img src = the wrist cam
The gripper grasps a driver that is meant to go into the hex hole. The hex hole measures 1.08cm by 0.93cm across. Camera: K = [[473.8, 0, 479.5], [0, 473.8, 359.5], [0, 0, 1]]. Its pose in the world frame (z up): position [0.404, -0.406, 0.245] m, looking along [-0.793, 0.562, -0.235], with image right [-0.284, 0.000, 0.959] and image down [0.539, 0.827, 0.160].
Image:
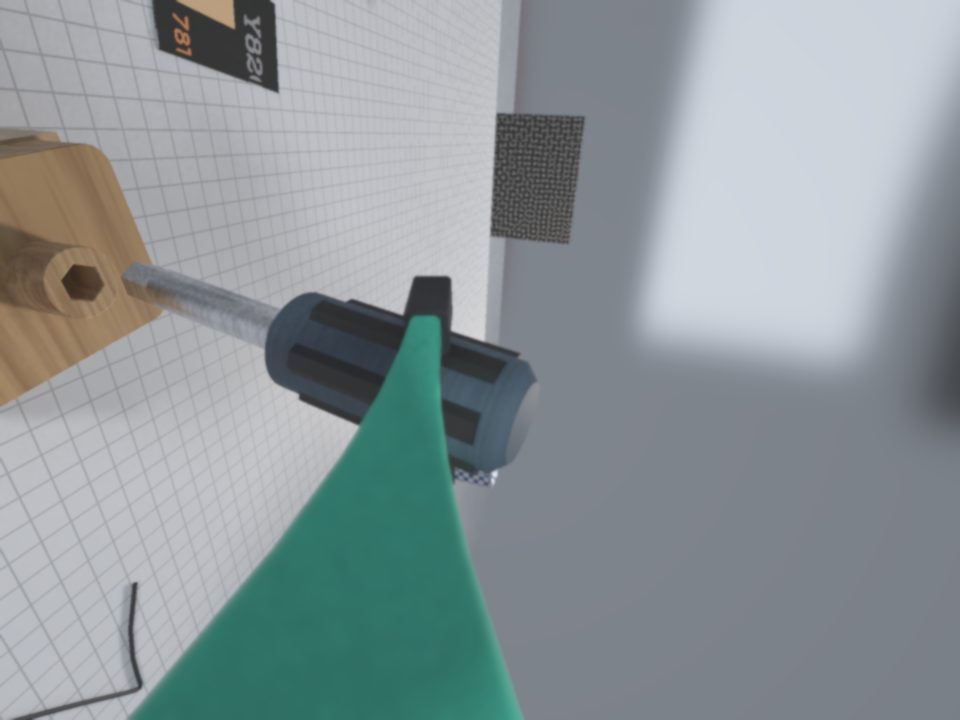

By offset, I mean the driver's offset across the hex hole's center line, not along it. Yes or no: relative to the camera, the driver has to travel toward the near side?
No
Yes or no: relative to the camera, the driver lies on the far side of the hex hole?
No
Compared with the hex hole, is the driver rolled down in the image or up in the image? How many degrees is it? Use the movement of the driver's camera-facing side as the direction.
0°
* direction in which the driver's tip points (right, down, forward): [-0.90, -0.31, 0.32]
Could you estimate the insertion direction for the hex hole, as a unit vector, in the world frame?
[0.00, 0.00, -1.00]
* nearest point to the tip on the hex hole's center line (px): [141, 292]
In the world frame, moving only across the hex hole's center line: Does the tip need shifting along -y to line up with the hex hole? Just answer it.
no
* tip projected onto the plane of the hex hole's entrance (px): [81, 270]
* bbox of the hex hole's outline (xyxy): [62, 264, 102, 300]
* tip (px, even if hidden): [139, 279]
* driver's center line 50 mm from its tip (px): [289, 335]
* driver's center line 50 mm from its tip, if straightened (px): [309, 304]
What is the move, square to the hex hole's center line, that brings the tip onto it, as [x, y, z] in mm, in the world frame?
[1.0, 3.2, 0.0]
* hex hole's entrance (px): [83, 282]
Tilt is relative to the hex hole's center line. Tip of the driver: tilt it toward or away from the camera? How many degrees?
Toward, 6°
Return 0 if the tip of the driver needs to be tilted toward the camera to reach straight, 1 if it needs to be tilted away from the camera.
0
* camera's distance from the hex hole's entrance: 16.7 cm
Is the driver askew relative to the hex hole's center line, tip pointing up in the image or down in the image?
up
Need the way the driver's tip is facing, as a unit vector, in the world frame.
[-0.16, -0.07, -0.98]
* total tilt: 10°
